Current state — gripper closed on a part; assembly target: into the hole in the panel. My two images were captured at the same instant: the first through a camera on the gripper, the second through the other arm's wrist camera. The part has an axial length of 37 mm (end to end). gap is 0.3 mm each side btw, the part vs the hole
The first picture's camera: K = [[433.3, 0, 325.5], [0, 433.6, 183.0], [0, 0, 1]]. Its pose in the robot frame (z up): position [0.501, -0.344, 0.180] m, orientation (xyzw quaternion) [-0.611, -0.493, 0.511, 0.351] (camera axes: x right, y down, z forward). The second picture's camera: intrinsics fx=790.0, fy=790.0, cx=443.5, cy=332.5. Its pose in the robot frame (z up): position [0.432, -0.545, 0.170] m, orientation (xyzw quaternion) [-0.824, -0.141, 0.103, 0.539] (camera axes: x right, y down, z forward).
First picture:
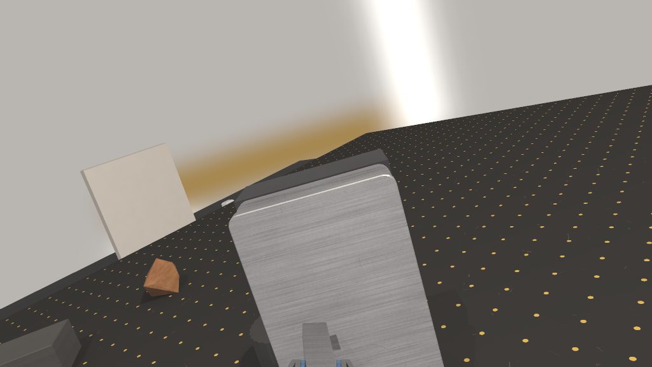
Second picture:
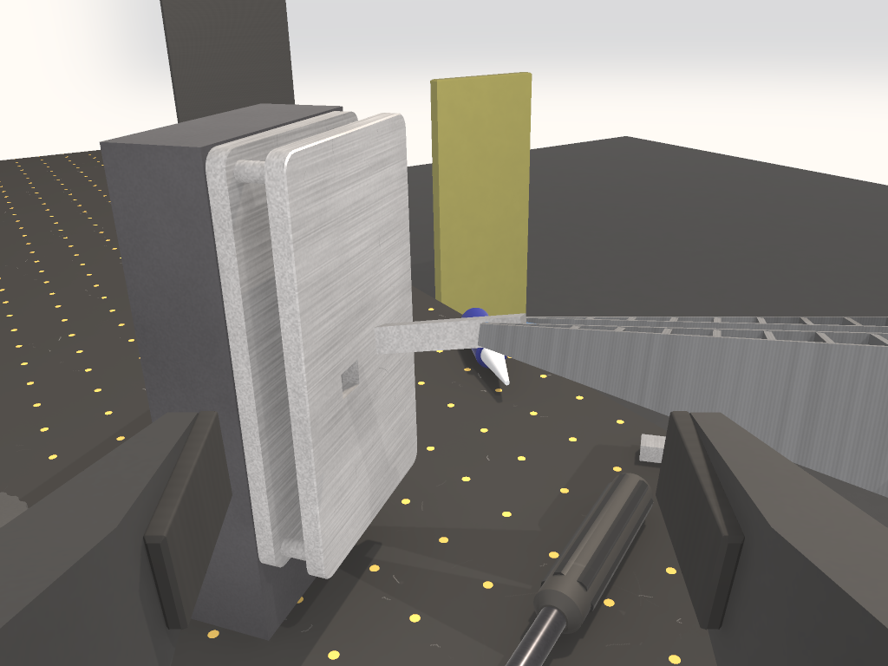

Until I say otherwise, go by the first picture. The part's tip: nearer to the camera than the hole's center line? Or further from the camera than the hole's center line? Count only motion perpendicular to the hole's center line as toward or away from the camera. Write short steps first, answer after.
The first picture: tip at (314, 331), hole at (327, 344)
The second picture: tip at (381, 338), hole at (350, 379)
Let g be the gap along the axis, d the offset away from the first picture's camera, and s the offset to the right in the first picture
s ≈ -5.3 mm
In the first picture it looks -4.8 mm out along the axis: 0.57 g + 0.82 d + 0.02 s = -4.8
In the second picture it looks 6.1 mm out along the axis: 0.91 g + 0.08 d + 0.41 s = 6.1
Solving: g = 10.2 mm, d = -12.8 mm
Answer: Nearer
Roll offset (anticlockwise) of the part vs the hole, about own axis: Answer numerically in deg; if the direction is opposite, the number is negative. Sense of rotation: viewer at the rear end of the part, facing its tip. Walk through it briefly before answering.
Across its tip, its midline runs from (302, 331) to (326, 330)
Matched to the hole, that would run from (302, 335) to (325, 327)
So it's rolled about 16° clockwise
Answer: -16
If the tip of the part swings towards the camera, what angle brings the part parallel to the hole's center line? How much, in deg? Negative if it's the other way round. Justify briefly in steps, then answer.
Tip at (314, 331)
20 mm back along its center line: (318, 355)
If it were straight, that would be at (312, 364)
The difference has a component of 9.2 px nearer to the camera
At about 2.54 px/mm, that's 9.2 / 2.54 = 3.6 mm
Its rear end leans asin(3.6 / 20) = 10° that way, so its tip points further from the camera
Answer: +10
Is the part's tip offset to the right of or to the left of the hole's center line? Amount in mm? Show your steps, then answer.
Tip at (314, 331), hole at (327, 344)
Gap along the axis ≈ 10.3 mm
Pushed straight in, it lands at (315, 317)
Its miss has a component of 12.8 px to the left
Scale that way ≈ 2.41 px/mm
Offset = 12.8 / 2.41 = 5.3 mm
Answer: Left, 5.3 mm
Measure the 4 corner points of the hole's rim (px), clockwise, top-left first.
(313, 340), (336, 334), (340, 349), (318, 355)
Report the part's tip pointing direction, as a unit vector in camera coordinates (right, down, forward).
[-0.09, -0.07, 0.99]
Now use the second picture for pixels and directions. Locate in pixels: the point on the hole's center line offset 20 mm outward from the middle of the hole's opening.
(419, 390)
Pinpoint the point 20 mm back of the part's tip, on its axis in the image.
(456, 333)
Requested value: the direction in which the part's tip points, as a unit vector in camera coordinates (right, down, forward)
[-0.97, 0.07, 0.25]
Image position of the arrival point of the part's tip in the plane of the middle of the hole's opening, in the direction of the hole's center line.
(345, 333)
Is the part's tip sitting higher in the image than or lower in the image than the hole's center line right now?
Higher
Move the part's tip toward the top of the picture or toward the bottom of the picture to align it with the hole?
Down
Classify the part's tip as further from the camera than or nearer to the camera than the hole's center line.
Nearer
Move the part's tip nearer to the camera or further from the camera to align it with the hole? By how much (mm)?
Further, 7.4 mm
